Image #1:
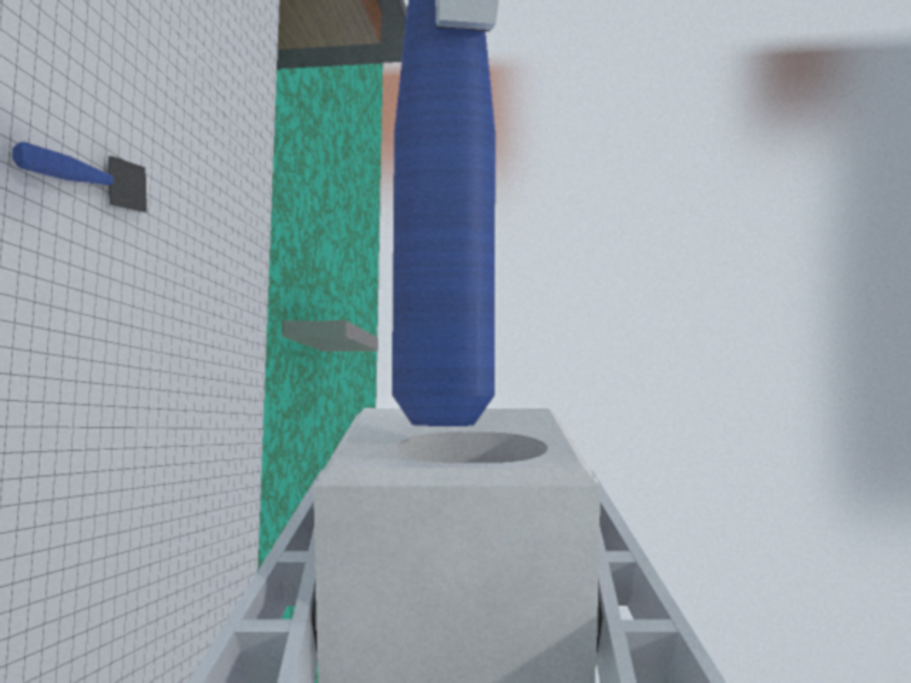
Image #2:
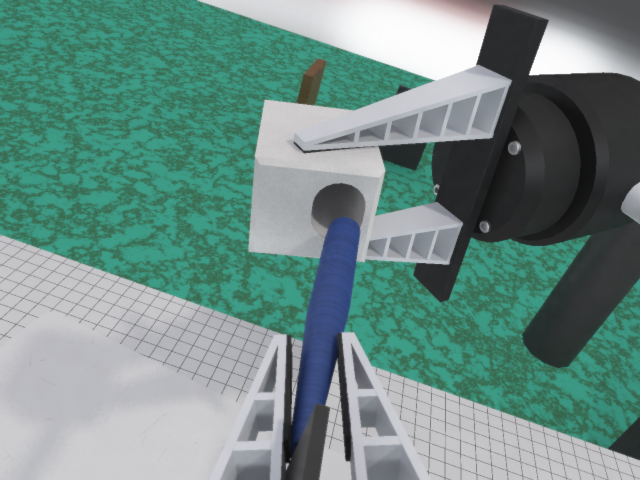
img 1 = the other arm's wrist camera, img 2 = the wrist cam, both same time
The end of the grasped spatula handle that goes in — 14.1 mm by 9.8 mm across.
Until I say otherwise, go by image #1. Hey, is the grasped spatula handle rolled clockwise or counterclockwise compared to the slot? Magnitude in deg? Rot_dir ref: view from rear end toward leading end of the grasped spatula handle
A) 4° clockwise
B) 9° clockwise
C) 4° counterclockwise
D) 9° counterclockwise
B
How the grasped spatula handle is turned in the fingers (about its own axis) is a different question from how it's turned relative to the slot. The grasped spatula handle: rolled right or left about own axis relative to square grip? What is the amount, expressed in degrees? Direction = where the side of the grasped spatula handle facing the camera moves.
Left, 17°
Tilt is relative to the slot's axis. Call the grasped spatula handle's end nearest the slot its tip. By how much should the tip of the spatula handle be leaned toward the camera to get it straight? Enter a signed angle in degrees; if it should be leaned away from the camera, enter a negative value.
-10°
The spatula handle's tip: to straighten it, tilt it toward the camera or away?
Away, by 10°.
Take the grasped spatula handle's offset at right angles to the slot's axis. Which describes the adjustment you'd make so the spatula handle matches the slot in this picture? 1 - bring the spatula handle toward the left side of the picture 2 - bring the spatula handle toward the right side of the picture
2
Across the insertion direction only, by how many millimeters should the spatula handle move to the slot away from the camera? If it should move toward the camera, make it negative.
+2 mm
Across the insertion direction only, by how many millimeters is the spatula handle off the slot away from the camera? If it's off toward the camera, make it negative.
-2 mm
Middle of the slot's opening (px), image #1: (471, 446)
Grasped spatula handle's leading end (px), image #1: (443, 425)
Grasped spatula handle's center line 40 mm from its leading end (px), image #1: (444, 132)
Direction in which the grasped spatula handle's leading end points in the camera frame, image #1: [0.00, 1.00, -0.05]
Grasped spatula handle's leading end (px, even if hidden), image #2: (343, 229)
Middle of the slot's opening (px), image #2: (337, 212)
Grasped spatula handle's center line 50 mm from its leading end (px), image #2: (322, 341)
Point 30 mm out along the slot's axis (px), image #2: (344, 271)
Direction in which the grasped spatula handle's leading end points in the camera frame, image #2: [0.14, -0.54, 0.83]
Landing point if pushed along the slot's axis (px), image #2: (342, 223)
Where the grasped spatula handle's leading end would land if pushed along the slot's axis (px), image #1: (443, 450)
